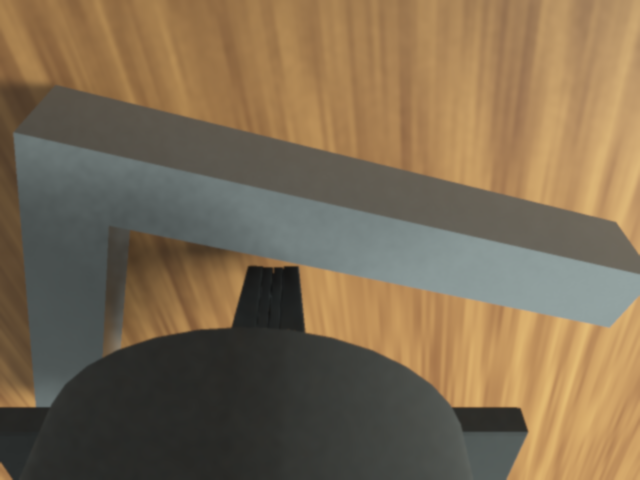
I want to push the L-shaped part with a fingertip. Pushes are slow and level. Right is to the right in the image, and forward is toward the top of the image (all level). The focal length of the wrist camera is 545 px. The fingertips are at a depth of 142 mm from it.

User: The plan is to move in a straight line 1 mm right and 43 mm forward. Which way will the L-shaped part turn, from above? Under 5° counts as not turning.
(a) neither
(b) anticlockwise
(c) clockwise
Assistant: b

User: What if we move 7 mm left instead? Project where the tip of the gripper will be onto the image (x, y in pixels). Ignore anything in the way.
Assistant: (247, 278)

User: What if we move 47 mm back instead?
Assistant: (282, 387)

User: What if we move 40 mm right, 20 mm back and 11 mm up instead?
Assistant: (423, 360)
